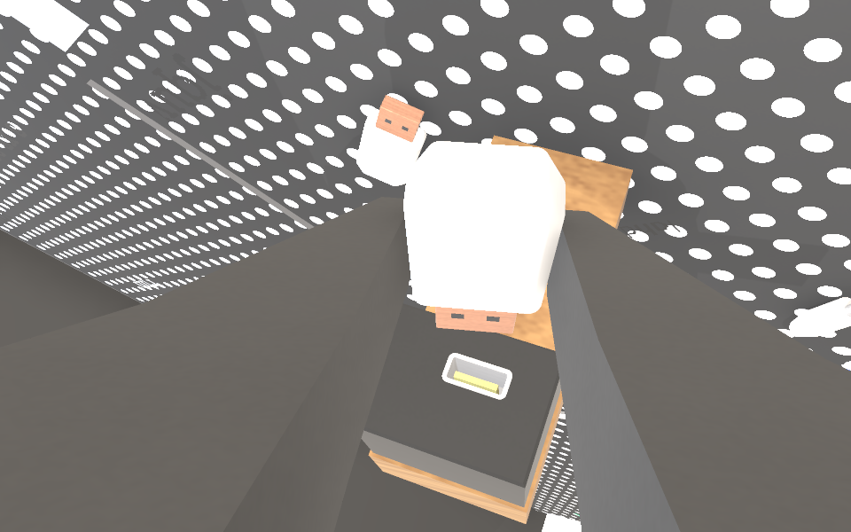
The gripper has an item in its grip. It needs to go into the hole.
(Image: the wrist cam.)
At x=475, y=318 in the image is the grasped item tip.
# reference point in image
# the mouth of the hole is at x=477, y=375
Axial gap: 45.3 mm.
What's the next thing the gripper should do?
Tilt the item's tail end 4.7 degrees left, pivoting on its tip. Turn it 15.0 degrees clockwise, as seen from its tail end. Shift the item 1 mm left and 4 mm away from the camera. Then guide it straight in.
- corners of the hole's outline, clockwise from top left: x=453, y=356, x=508, y=374, x=501, y=395, x=446, y=377
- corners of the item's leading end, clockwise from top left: x=438, y=301, x=514, y=307, x=513, y=334, x=435, y=328
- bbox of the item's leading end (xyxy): [435, 301, 514, 334]
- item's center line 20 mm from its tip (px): x=479, y=261
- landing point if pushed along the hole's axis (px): x=486, y=394
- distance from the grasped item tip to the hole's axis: 4 mm
